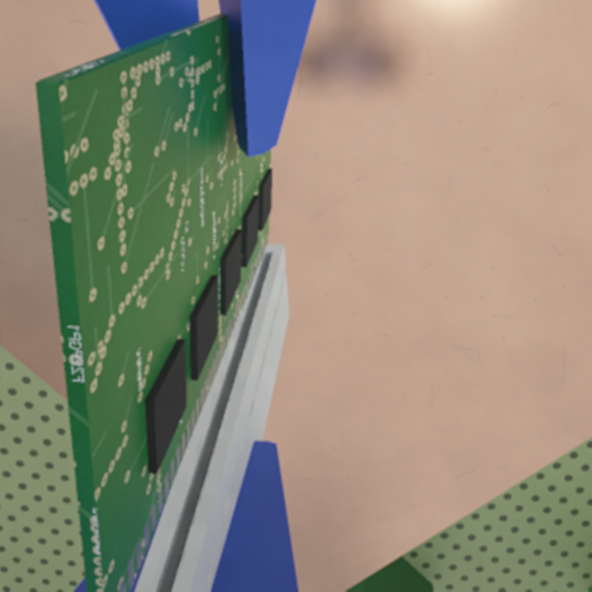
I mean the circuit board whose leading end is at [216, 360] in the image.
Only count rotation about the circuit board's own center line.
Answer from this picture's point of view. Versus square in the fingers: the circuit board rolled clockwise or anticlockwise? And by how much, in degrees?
clockwise, 31°
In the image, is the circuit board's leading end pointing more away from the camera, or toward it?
away
